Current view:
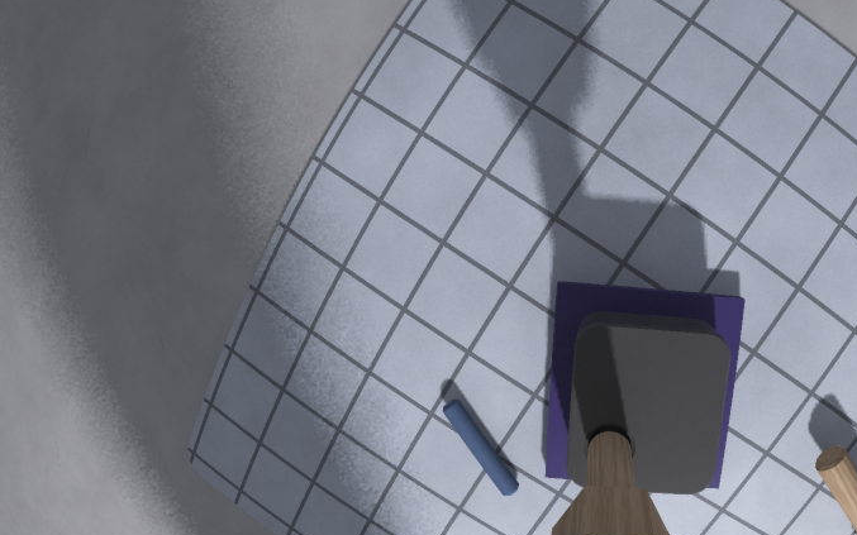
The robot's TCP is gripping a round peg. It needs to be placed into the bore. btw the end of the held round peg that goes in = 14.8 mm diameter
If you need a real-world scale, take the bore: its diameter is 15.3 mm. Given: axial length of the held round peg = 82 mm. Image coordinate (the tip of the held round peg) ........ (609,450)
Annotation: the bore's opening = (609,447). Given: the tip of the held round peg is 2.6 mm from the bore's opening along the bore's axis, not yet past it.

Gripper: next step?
It's lined up and straight, so push it straight in.
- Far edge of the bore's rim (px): (610,467)
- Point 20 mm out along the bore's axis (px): (610,470)
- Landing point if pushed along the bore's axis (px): (609,447)
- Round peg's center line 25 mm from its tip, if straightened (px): (610,480)
